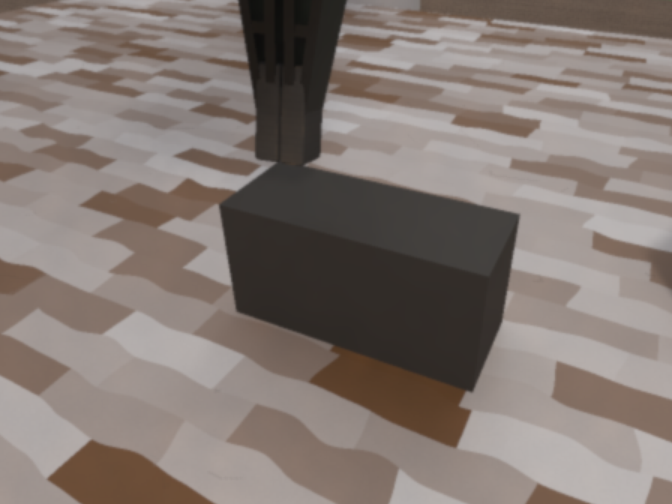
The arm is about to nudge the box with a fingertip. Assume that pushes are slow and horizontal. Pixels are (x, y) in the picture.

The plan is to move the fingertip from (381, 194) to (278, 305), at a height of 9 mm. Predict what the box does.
It slides, and turns counterclockwise by about 45° (seen from above).
